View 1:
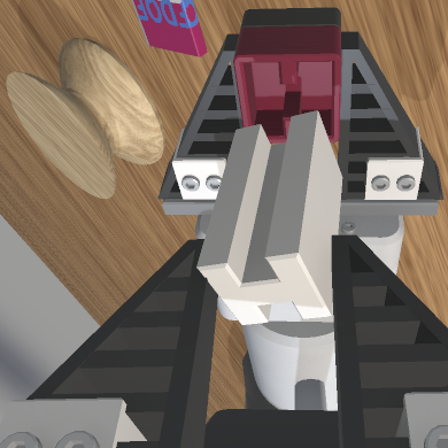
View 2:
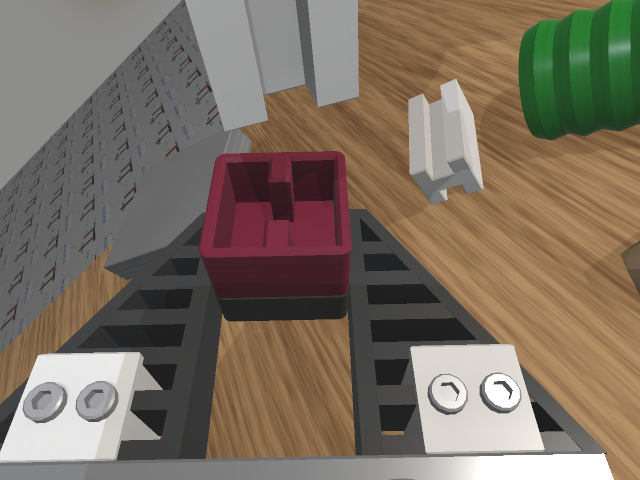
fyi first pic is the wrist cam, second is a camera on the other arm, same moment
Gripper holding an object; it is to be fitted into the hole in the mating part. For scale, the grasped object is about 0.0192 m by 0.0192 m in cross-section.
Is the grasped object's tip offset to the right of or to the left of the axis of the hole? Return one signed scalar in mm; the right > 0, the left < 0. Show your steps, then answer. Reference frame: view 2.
Tip at (276, 80), hole at (277, 197)
Gap along the axis ≈ 22.9 mm
Pushed straight in, it lands at (287, 188)
Its miss has a component of 11.3 px to the right
Scale that way ≈ 5.29 px/mm
Offset = 11.3 / 5.29 = 2.1 mm
Answer: 2.1
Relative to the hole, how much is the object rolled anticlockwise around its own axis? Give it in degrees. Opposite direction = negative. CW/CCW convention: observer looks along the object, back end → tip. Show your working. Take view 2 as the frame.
Across its tip, its midline runs from (217, 95) to (333, 66)
Matched to the hole, that would run from (217, 85) to (336, 75)
So it's rolled about 17° anticlockwise
Answer: 17
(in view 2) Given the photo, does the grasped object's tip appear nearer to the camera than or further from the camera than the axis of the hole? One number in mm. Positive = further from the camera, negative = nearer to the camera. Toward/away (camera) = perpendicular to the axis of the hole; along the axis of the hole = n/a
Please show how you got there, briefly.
View 2: tip at (276, 80), hole at (277, 197)
View 1: tip at (291, 152), hole at (289, 103)
Let g be the gap along the axis, d the offset away from view 2's camera, and s the offset to the right in view 2
s ≈ 2.1 mm
In view 2 it looks 17.5 mm out along the axis: 0.69 g + 0.72 d - 0.01 s = 17.5
In view 1 it looks 10.8 mm out along the axis: 0.57 g - 0.8 d - 0.21 s = 10.8
Solving: g = 23.0 mm, d = 2.3 mm
Answer: 2.3
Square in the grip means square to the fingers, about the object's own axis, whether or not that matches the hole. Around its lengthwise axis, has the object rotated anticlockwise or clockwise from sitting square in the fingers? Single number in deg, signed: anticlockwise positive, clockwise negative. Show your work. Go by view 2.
Across its tip, its midline runs from (217, 95) to (333, 66)
Square in the fingers, that would run from (217, 85) to (336, 75)
So it's rolled about 17° anticlockwise
Answer: 17
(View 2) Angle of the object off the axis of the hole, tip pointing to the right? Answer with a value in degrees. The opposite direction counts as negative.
3
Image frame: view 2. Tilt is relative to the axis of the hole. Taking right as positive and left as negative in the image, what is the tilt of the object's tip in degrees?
3°
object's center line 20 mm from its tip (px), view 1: (280, 215)
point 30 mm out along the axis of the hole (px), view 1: (282, 182)
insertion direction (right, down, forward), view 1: [0.05, -0.80, 0.60]
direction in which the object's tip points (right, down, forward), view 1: [0.11, -0.79, 0.60]
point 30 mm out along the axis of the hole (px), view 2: (257, 44)
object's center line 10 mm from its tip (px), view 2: (265, 13)
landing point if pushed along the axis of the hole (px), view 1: (296, 94)
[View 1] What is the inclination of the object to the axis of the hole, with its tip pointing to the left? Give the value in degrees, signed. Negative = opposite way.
-3
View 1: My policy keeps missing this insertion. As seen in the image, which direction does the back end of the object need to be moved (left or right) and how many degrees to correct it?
Right, 3 degrees
